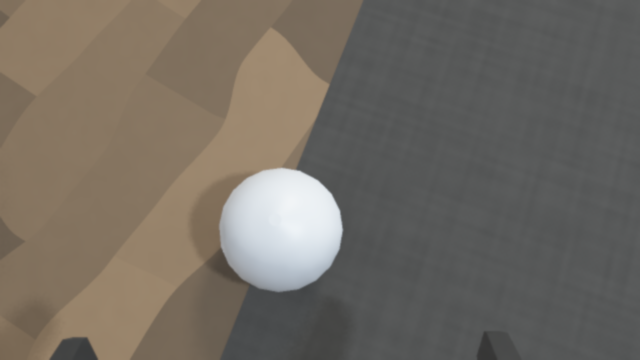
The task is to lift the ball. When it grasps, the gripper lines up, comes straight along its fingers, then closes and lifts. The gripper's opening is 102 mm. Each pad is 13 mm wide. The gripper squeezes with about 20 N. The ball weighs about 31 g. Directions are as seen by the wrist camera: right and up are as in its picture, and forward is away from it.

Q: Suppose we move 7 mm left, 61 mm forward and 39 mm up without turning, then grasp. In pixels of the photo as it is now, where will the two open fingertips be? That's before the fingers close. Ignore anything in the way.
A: (150, 194) and (410, 190)

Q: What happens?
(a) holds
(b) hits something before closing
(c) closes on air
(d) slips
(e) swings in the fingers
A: a

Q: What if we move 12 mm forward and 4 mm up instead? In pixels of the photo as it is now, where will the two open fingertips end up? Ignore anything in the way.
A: (112, 320) and (466, 315)
